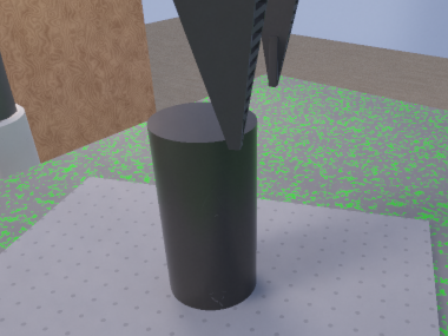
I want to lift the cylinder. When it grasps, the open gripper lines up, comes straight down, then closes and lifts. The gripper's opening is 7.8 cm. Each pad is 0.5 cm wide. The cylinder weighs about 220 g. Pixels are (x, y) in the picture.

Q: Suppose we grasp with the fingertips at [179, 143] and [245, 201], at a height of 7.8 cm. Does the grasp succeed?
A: Yes
